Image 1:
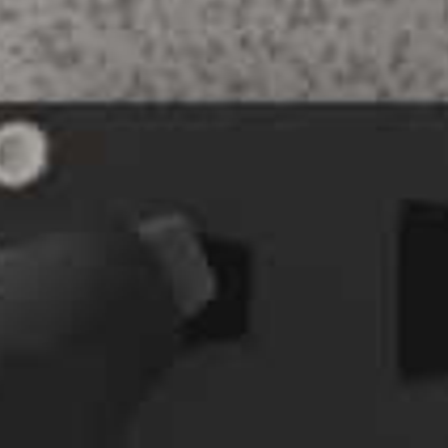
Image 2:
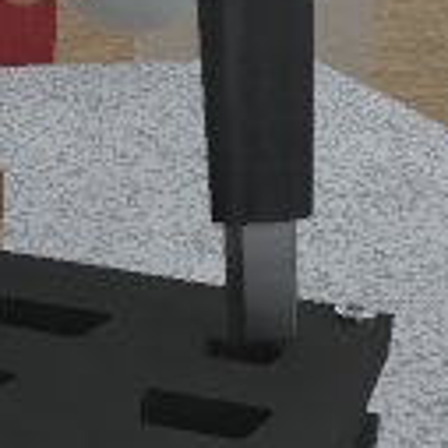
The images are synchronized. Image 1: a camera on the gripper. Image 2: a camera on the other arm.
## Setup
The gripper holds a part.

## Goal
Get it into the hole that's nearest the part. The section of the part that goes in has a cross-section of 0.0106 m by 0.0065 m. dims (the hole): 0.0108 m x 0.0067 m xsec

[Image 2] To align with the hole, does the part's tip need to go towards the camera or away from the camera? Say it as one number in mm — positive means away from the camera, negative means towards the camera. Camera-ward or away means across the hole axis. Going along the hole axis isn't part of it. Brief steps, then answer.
Tip at [265, 335], hole at [241, 351]
Gap along the axis ≈ 1.5 mm
Pushed straight in, it lands at [264, 344]
Its miss has a component of 9.0 px away from the camera
Scale that way ≈ 2.57 px/mm
Offset = 9.0 / 2.57 = 3.5 mm
Answer: -3.5

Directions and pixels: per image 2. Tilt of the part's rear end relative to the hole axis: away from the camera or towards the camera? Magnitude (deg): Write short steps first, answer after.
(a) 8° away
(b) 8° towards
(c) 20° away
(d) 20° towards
If it were straight, the part would be seen about 68° from end-on
It's seen about 76° from end-on
Its rear end leans 76 - 68 = 8° away from the camera, so its tip points towards the camera
Answer: a

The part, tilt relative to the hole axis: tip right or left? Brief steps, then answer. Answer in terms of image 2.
Tip at [265, 335]
30 mm back along its center line: [259, 135]
If it were straight, that would be at [285, 141]
The difference has a component of 26.7 px left
At about 6.98 px/mm, that's 26.7 / 6.98 = 3.8 mm
Its rear end leans asin(3.8 / 30) = 7° that way, so its tip points right
Answer: Right

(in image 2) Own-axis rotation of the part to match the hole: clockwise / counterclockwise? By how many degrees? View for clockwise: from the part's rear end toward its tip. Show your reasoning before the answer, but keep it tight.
Across its tip, its midline runs from [233, 338] to [297, 332]
Matched to the hole, that would run from [233, 334] to [298, 336]
So it's rolled about 26° counterclockwise
Answer: Clockwise, 26°

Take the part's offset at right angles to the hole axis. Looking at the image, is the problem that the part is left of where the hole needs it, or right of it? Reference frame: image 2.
It's right of it.

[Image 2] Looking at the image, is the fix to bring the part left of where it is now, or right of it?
The fix is to bring it left.
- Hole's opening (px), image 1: [215, 292]
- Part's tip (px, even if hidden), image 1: [173, 265]
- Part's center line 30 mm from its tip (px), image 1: [84, 327]
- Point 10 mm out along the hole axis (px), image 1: [205, 295]
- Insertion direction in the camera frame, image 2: [-0.05, 0.91, 0.42]
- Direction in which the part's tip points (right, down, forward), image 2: [0.06, 0.96, 0.28]
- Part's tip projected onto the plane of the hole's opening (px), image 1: [175, 265]

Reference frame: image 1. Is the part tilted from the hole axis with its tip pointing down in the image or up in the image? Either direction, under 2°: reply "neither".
Up

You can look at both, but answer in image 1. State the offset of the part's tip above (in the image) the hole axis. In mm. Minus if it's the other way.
2.7
